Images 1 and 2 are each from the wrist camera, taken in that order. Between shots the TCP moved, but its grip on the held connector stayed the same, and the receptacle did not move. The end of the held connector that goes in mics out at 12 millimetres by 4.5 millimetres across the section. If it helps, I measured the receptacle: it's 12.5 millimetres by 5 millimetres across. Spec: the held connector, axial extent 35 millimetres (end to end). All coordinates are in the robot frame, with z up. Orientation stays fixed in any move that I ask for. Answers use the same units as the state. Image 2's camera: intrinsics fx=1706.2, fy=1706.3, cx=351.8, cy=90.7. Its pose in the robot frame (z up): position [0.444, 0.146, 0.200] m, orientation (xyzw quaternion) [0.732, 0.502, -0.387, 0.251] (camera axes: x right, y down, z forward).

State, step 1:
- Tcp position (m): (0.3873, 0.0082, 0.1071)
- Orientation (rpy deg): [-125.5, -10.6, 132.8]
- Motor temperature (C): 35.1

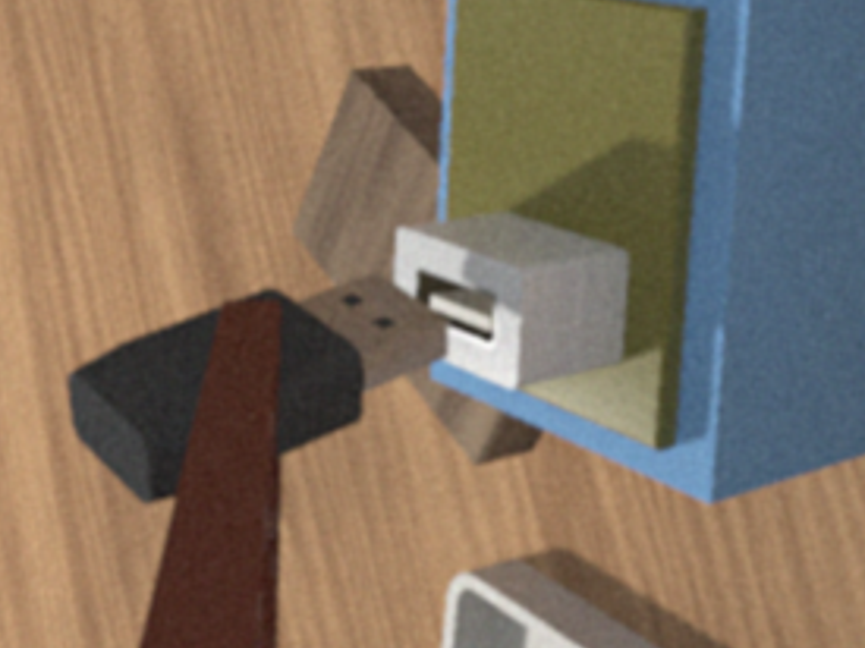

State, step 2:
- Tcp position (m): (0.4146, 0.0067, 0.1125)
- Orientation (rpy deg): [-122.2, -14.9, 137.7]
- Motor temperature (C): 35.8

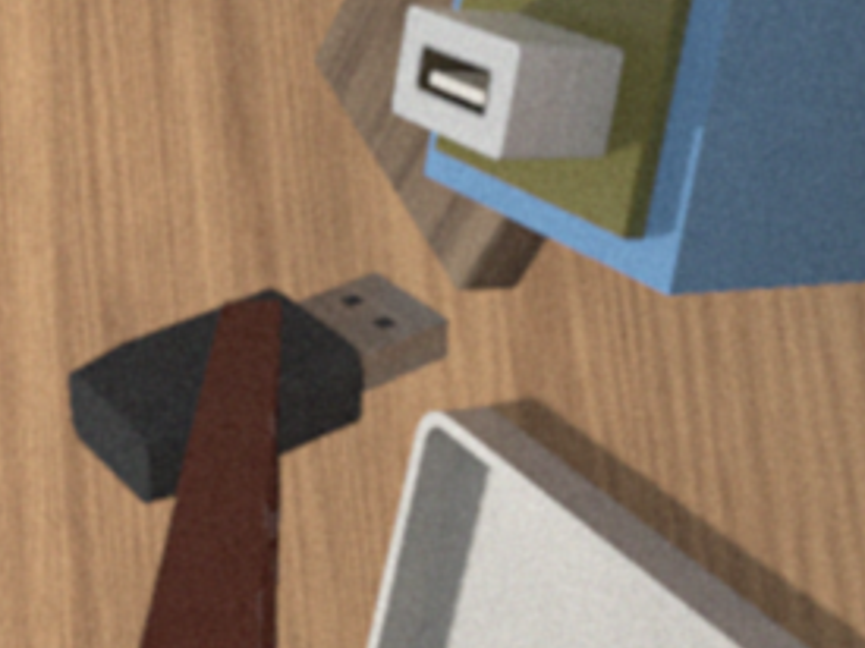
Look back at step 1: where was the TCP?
(0.3873, 0.0082, 0.1071)
